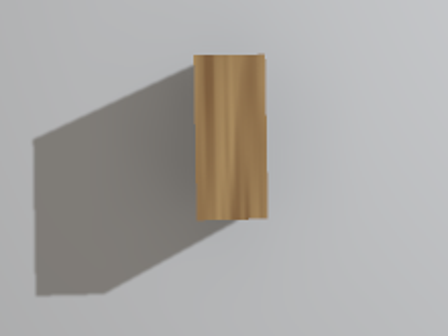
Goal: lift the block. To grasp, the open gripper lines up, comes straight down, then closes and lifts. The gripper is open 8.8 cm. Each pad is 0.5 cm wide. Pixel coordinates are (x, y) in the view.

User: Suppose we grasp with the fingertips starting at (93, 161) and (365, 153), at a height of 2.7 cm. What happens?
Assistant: It's held firmly, and lifts cleanly.
